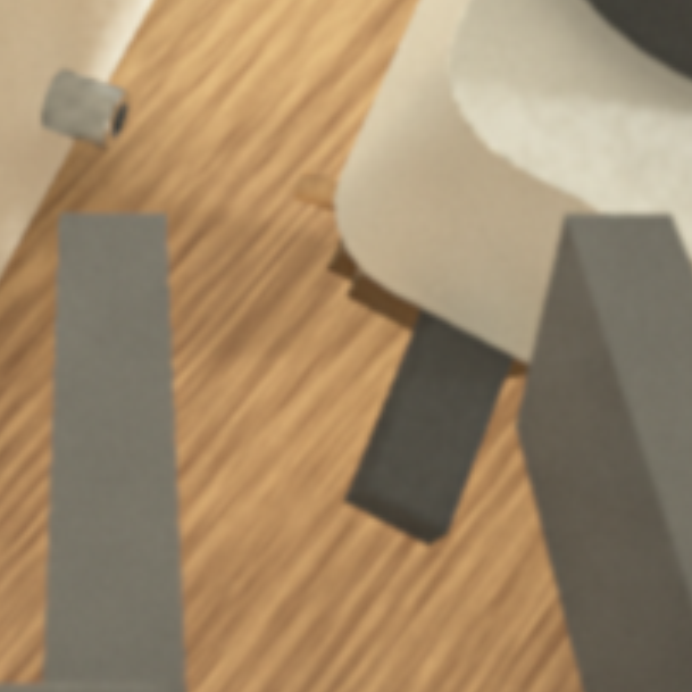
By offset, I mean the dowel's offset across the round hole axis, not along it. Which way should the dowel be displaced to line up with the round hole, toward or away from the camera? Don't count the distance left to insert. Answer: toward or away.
away

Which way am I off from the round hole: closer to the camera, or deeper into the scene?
Closer to the camera.

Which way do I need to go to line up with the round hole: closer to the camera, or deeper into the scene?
Deeper into the scene.
